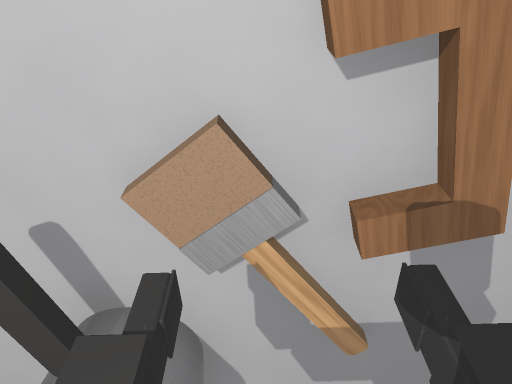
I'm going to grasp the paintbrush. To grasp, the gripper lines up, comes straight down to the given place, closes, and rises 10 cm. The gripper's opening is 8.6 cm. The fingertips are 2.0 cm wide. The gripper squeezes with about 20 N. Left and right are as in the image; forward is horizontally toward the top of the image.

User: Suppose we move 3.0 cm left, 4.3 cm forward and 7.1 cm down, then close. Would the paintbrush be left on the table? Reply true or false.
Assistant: true

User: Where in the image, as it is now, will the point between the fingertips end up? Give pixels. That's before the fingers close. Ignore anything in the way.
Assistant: (219, 115)

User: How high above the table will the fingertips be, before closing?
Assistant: 0.4 cm
